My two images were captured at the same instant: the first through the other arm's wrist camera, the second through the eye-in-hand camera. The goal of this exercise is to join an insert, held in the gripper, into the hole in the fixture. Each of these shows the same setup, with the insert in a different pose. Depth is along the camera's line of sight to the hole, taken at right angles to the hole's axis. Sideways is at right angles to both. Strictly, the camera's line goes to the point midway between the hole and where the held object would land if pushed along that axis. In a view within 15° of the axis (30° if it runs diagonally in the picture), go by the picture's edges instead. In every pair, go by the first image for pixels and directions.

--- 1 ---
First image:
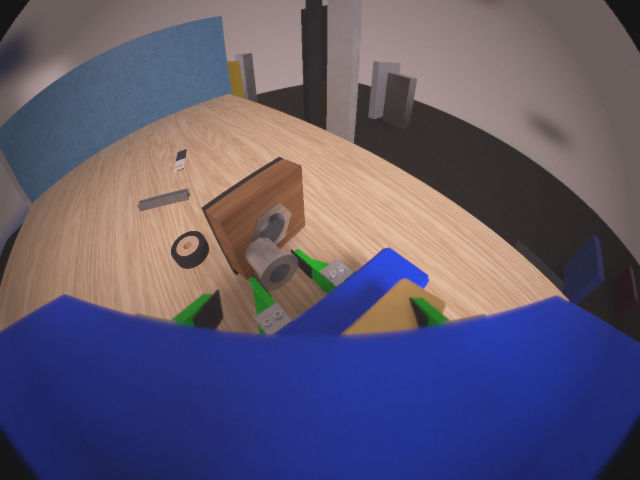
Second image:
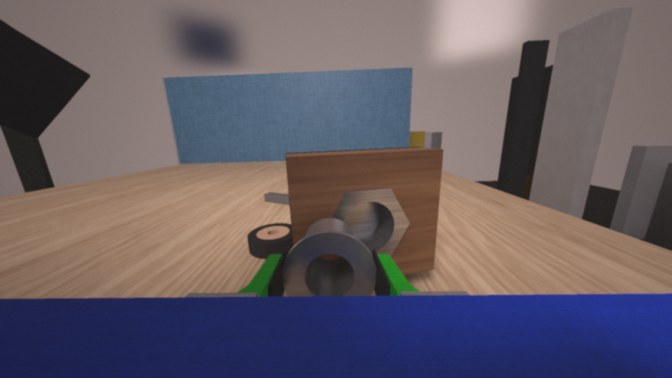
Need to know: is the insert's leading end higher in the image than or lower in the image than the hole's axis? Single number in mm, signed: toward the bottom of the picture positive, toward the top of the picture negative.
+21.4

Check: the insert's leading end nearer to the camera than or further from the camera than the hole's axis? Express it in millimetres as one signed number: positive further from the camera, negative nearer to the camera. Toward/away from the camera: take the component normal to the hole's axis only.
-7.9

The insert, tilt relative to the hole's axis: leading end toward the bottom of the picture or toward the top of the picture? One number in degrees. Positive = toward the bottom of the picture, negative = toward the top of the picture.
-9

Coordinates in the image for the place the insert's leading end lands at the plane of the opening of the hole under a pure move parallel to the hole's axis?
x=254, y=247

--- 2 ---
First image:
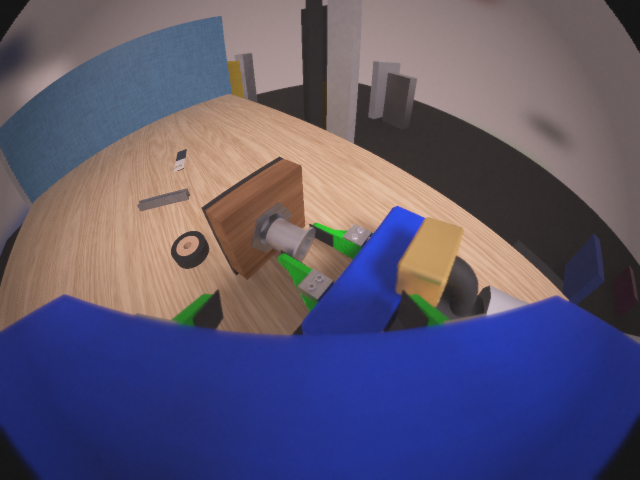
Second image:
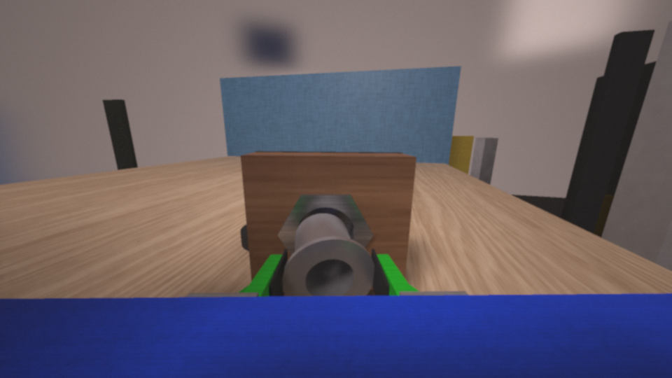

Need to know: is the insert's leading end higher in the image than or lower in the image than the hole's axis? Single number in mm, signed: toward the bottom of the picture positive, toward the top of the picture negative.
+1.1

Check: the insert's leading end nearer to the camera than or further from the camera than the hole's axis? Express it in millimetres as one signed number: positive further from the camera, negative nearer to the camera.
-2.0

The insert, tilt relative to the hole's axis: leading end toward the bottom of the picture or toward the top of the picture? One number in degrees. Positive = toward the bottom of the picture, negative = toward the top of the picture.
+4

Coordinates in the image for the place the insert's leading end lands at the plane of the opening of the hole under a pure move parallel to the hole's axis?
x=271, y=229

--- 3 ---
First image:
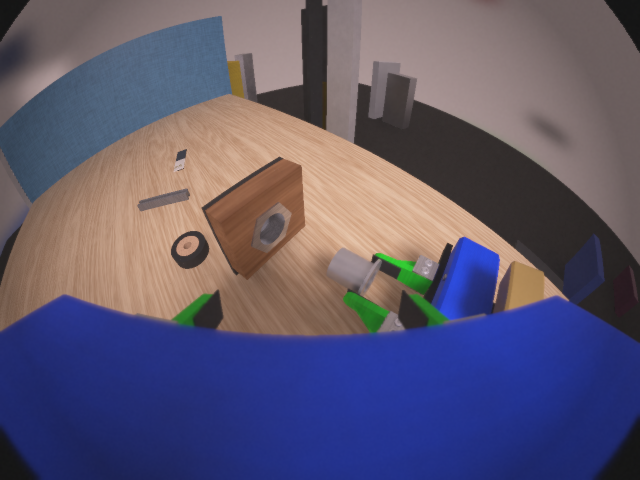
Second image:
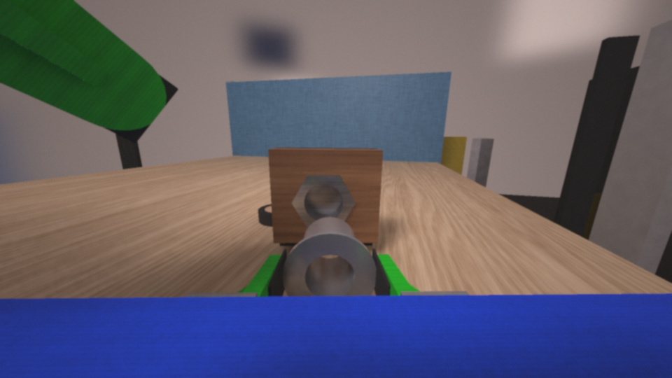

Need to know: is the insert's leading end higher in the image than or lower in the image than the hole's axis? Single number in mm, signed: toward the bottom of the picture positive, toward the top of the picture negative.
-3.5

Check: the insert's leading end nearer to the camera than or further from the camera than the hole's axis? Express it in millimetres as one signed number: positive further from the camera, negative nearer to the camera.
+3.1

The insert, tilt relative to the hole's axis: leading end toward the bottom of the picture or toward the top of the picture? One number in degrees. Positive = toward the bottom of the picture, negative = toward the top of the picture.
+1

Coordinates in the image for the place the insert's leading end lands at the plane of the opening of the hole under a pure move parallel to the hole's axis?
x=276, y=226
